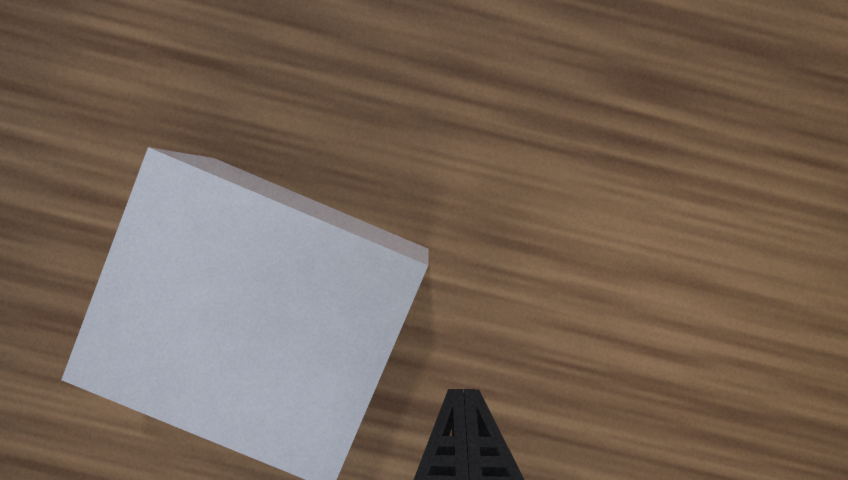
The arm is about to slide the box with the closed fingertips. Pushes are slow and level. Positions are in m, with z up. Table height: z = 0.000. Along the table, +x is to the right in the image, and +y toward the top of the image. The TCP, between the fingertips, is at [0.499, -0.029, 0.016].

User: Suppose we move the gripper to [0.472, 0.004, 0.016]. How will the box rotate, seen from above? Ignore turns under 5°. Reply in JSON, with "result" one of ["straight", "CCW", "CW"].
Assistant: {"result": "CCW"}

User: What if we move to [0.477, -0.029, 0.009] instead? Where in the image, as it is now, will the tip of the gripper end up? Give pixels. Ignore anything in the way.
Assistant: [381, 390]

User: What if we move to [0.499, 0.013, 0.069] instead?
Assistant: [485, 275]
